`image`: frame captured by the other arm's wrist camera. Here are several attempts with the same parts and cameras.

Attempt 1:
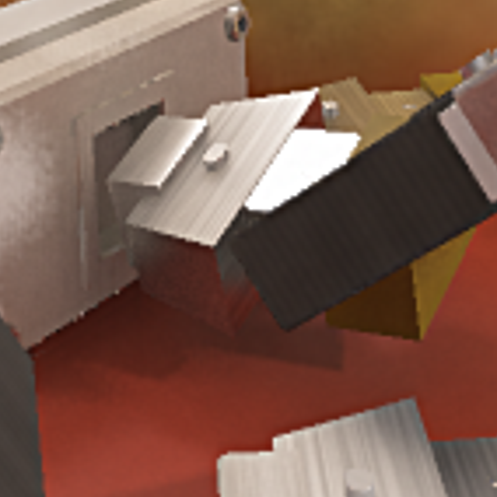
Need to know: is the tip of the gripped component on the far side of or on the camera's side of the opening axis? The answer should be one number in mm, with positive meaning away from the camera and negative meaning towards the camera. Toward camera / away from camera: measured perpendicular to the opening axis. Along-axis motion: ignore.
-3.7
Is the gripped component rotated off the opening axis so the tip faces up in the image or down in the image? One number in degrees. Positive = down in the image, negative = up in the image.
1
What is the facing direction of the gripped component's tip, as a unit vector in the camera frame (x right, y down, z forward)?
[-0.81, -0.07, 0.59]

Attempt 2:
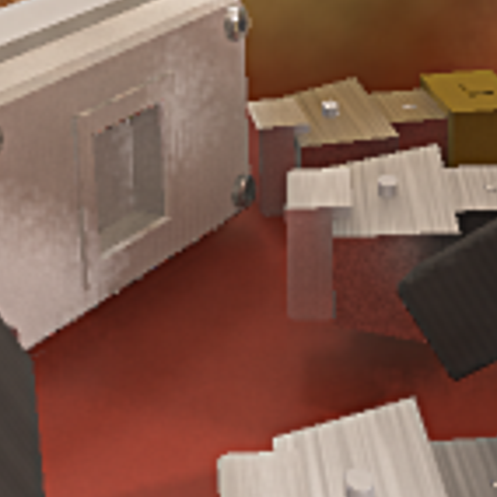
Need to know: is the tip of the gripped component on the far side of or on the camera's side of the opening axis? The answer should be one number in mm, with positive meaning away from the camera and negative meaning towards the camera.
-4.2
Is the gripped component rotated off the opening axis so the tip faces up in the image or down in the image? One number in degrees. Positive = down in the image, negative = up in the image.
10
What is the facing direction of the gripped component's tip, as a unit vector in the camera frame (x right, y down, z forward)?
[-0.97, 0.03, 0.23]
